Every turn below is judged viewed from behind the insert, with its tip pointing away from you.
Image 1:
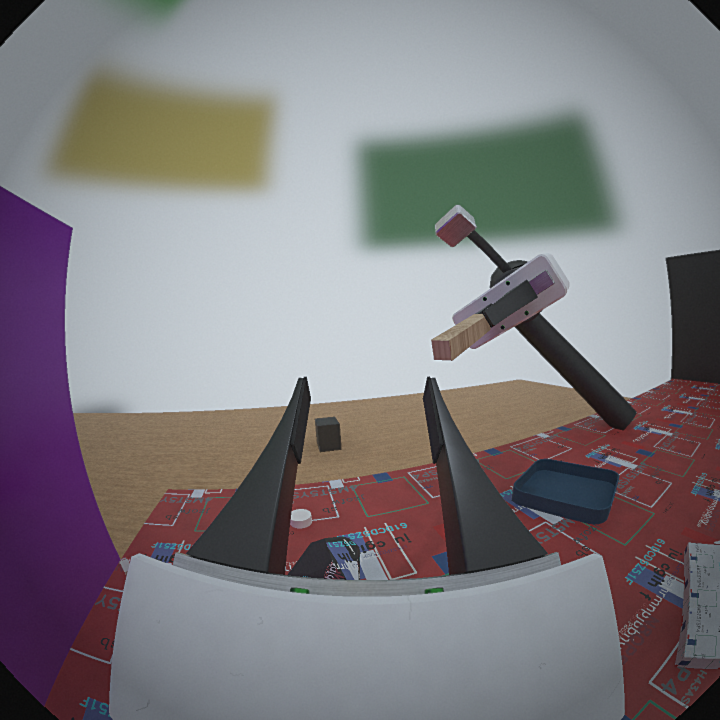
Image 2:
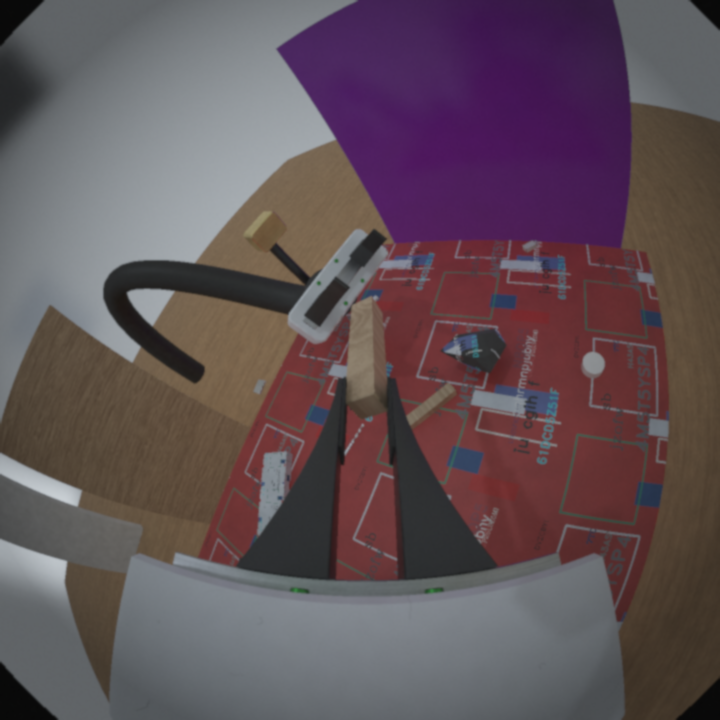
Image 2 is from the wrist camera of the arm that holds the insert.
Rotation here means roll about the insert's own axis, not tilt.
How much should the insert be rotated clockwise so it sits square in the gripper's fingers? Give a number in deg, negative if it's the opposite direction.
28
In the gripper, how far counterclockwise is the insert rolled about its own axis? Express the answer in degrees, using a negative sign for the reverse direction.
28
